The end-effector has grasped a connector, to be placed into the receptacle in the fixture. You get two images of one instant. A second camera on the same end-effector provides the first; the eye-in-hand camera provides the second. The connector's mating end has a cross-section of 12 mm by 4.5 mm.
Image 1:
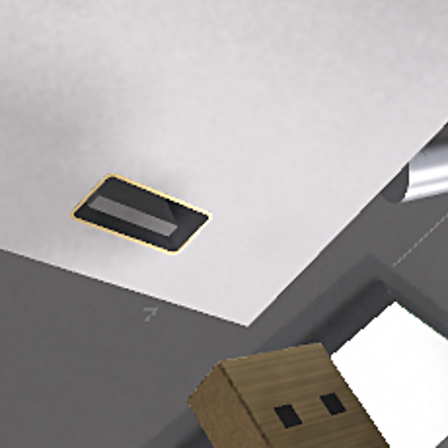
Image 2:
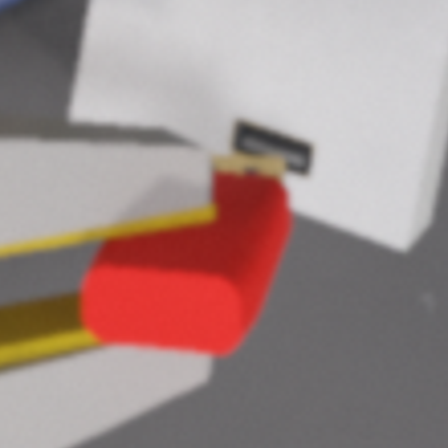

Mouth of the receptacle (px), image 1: (144, 215)
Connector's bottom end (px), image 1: (256, 368)
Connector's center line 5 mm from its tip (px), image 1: (289, 421)
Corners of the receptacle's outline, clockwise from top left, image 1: (110, 174), (211, 215), (175, 253), (71, 215)
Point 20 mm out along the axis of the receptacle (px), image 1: (224, 396)
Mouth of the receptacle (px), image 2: (271, 147)
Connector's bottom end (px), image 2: (238, 171)
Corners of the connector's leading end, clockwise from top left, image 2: (193, 151), (284, 157), (284, 191), (194, 185)
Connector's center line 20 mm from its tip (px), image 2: (206, 228)
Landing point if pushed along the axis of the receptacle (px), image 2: (289, 139)
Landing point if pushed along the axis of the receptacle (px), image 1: (178, 207)

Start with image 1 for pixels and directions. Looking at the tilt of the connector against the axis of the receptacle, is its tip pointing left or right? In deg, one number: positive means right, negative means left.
-6

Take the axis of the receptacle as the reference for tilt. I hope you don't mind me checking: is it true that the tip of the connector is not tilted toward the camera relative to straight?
No

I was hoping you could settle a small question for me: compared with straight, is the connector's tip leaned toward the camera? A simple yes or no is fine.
Yes

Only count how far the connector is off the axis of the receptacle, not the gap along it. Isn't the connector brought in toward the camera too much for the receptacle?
No

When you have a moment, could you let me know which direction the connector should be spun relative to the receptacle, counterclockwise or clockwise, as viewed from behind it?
Clockwise

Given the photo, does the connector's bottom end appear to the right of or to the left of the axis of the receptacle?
Right

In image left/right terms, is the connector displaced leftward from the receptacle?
No
